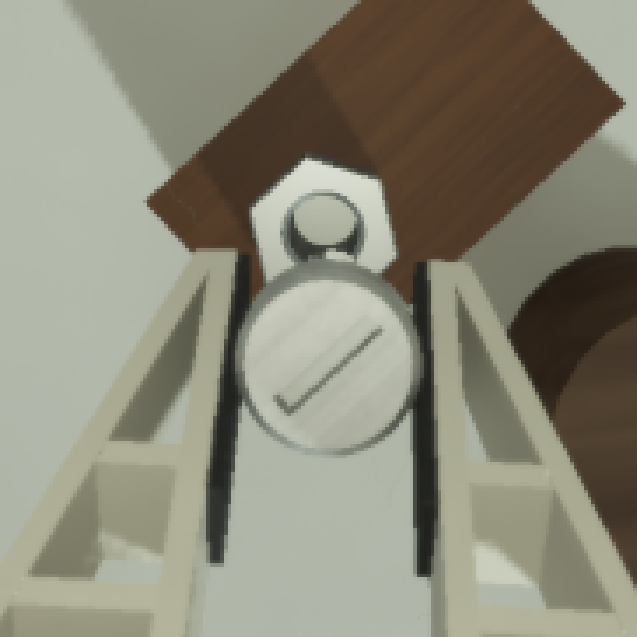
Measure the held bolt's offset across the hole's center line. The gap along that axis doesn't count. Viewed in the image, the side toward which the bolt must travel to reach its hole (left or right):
Left
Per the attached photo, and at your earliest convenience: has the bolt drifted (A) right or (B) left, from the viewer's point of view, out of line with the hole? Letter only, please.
A
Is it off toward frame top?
No
